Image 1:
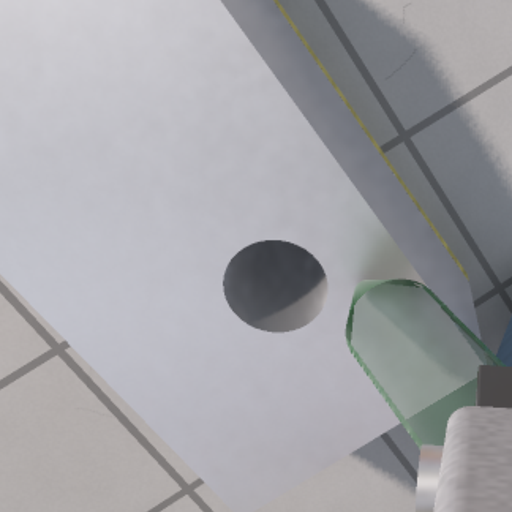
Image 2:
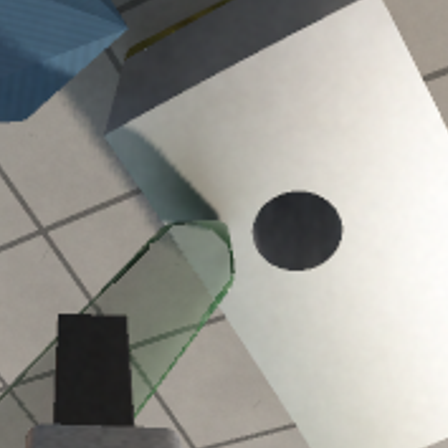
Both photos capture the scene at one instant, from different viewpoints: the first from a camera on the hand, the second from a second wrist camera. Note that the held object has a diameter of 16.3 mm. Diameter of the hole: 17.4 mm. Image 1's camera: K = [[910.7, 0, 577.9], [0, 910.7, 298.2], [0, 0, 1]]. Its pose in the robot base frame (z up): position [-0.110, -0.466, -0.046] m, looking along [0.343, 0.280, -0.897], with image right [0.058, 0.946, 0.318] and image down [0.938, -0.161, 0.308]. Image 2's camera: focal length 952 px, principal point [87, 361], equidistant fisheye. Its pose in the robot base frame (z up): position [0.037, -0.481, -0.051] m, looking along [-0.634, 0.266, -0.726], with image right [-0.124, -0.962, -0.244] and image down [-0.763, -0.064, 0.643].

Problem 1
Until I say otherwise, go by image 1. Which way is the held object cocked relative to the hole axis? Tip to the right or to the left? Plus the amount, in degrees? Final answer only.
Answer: 20° left
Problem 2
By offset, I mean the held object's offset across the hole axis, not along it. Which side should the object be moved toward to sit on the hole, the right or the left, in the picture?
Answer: left
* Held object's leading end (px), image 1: [365, 290]
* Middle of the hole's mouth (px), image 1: [276, 287]
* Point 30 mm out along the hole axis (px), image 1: [253, 366]
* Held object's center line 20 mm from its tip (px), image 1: [406, 339]
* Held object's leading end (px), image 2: [218, 230]
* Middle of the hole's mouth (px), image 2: [297, 231]
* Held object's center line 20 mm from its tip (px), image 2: [179, 277]
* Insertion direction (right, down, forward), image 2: [0.12, -0.59, 0.80]
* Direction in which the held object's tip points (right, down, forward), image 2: [0.45, -0.51, 0.74]
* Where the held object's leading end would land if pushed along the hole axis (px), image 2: [218, 226]
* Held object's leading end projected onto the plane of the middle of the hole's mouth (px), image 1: [365, 286]
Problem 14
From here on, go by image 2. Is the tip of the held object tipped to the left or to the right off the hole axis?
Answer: Right
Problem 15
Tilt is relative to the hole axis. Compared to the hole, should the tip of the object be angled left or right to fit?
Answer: Left.
